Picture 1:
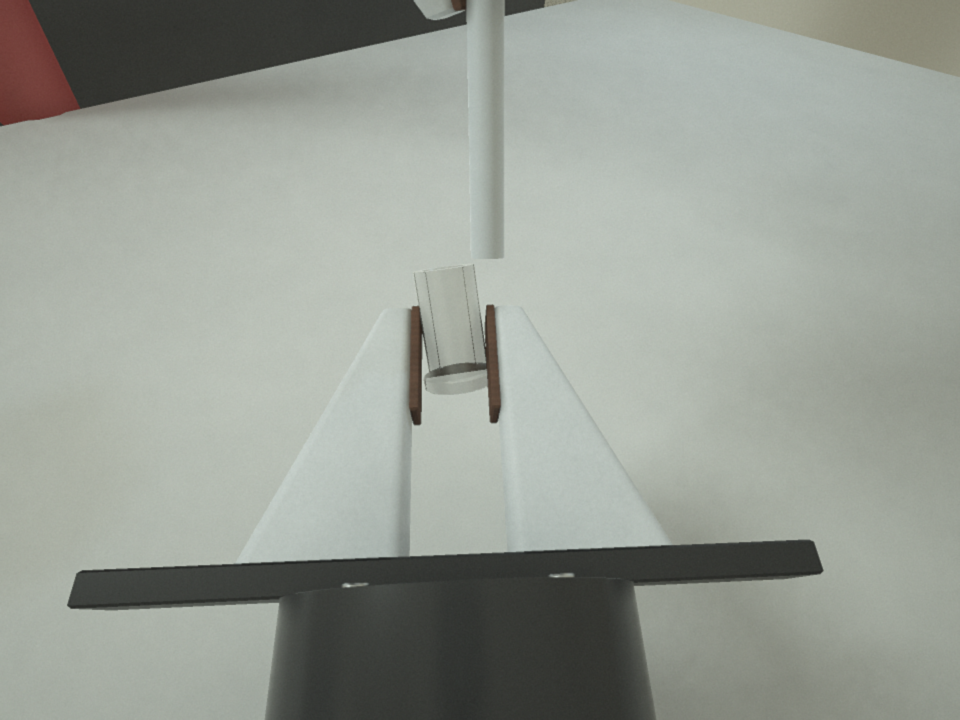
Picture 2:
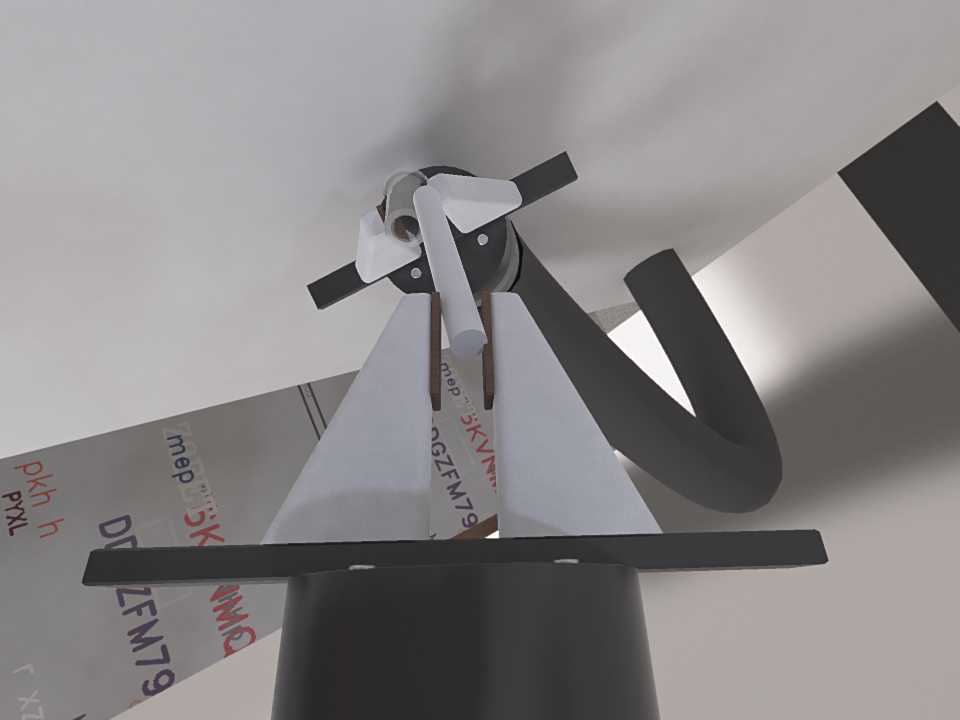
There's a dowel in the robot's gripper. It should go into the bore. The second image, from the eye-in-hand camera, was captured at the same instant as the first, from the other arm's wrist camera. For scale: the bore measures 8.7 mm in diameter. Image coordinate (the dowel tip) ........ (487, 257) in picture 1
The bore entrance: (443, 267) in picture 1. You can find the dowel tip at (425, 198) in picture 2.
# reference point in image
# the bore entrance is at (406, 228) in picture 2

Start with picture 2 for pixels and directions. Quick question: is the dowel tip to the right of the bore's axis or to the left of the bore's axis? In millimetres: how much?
6.1 mm right
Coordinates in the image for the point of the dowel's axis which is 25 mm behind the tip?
(438, 239)
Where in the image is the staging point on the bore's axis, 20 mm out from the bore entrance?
(405, 262)
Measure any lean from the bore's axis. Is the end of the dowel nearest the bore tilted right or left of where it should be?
left
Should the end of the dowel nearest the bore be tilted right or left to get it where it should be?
right
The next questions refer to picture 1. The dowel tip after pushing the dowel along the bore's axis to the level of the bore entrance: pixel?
(487, 260)
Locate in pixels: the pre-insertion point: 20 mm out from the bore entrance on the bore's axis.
(430, 176)
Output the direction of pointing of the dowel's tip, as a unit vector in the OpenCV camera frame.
[0.01, 0.96, 0.27]
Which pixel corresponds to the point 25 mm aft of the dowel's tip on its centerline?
(486, 146)
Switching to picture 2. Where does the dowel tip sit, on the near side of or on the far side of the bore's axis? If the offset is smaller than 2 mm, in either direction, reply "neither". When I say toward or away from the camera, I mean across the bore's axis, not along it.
Near side
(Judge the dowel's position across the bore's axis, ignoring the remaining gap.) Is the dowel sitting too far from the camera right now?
No
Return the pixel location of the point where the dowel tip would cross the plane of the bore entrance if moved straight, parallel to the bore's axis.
(425, 197)
